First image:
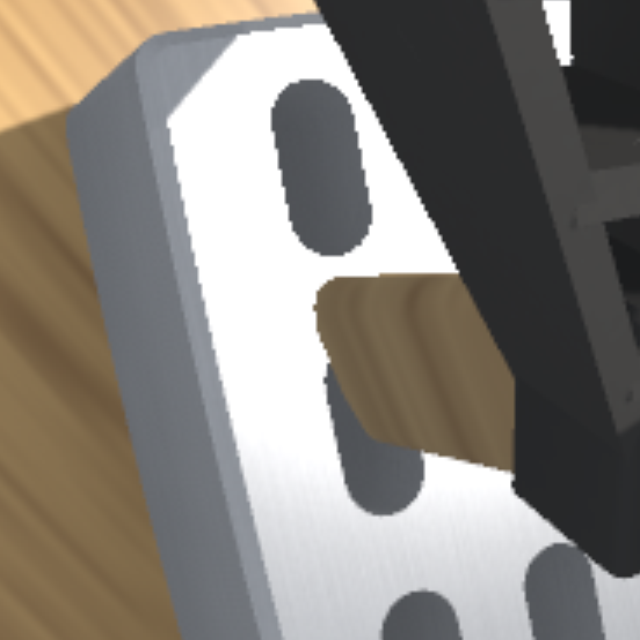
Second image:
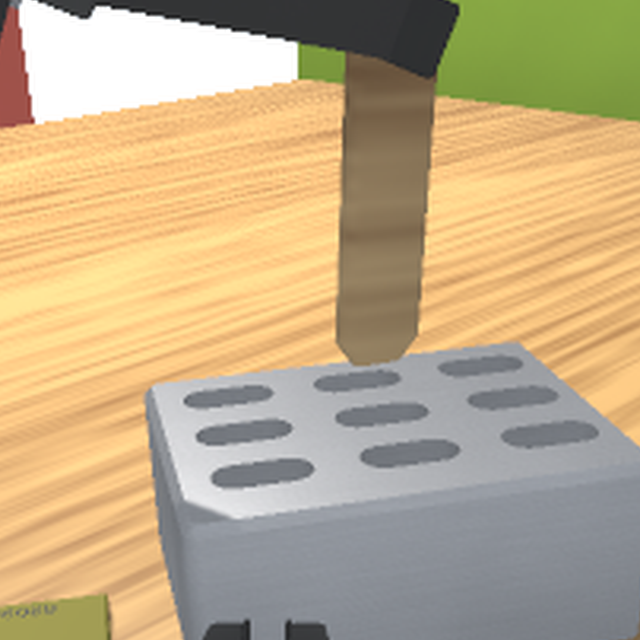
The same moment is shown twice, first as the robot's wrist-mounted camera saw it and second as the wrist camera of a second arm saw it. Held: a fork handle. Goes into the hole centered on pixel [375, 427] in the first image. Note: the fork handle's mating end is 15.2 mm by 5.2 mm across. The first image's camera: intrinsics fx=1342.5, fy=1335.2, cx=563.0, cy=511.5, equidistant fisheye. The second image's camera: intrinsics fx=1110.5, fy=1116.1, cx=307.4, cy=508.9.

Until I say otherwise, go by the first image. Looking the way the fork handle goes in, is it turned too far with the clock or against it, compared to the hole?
Against it
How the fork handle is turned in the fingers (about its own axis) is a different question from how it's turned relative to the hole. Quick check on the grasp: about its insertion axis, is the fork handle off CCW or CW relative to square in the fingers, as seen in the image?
CCW
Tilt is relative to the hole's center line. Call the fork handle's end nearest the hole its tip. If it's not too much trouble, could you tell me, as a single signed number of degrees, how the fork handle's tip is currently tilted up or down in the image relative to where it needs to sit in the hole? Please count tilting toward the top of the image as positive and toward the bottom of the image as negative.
+3°
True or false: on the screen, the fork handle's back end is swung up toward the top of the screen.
False
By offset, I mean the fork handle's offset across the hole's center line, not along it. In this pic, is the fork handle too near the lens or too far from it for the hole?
Too near
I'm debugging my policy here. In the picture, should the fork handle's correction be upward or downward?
Downward
